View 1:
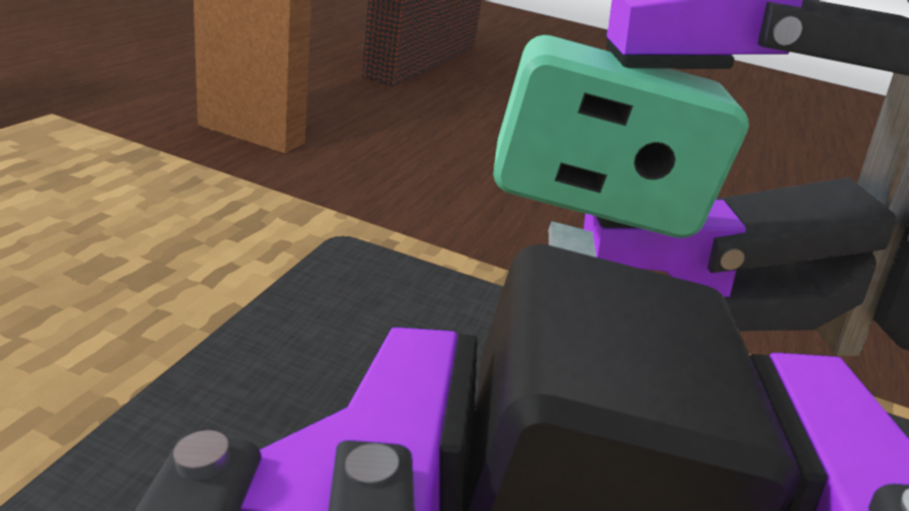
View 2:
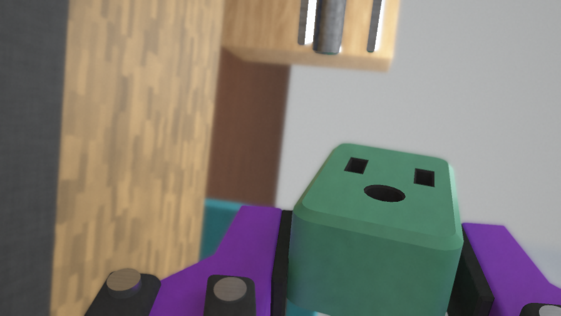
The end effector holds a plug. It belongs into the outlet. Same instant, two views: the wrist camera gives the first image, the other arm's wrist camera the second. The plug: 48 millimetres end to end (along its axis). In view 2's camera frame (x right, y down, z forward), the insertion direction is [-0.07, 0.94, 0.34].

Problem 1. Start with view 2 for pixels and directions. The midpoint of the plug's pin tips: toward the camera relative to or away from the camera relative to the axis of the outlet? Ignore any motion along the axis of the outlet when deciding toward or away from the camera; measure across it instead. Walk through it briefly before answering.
View 2: tip at [332, 50], outlet at [387, 180]
View 1: tip at [590, 274], outlet at [621, 152]
Let g be the gap along the axis, d the offset away from view 2's camera, and s the offset to the right in view 2
s ≈ -12.7 mm
In view 2 it looks 21.0 mm out along the axis: 0.93 g + 0.36 d + 0.03 s = 21.0
In view 1 it looks -9.7 mm across the axis (right is positive): -0.87 d + 0.49 s = -9.7
Solving: g = 21.4 mm, d = 4.0 mm
So: away
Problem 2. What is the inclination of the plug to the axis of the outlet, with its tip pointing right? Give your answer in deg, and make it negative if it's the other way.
0
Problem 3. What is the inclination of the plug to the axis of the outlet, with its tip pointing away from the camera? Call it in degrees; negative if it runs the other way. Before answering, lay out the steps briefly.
If it were straight, the plug would be seen about 84° from end-on
It's seen about 84° from end-on
Its back end leans 84 - 84 = 0°
So: 0
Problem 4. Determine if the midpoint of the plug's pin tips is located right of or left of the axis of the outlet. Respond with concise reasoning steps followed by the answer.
Tip at [332, 50], outlet at [387, 180]
Gap along the axis ≈ 21.4 mm
Pushed straight in, it lands at [320, 163]
Its miss has a component of 69.1 px left
Scale that way ≈ 5.44 px/mm
Offset = 69.1 / 5.44 = 12.7 mm
So: left
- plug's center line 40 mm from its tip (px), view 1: [614, 461]
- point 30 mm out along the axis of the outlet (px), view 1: [644, 229]
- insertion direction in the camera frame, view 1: [0.10, -0.47, 0.88]
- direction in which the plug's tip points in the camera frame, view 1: [0.10, -0.47, 0.88]
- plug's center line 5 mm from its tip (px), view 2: [335, 20]
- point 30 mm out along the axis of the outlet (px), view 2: [417, 4]
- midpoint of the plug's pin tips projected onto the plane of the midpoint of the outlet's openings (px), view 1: [582, 215]
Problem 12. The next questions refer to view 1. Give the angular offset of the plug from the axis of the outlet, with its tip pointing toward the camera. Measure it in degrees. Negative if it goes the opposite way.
0
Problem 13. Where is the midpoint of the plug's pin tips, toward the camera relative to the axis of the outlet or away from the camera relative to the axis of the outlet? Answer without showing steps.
away
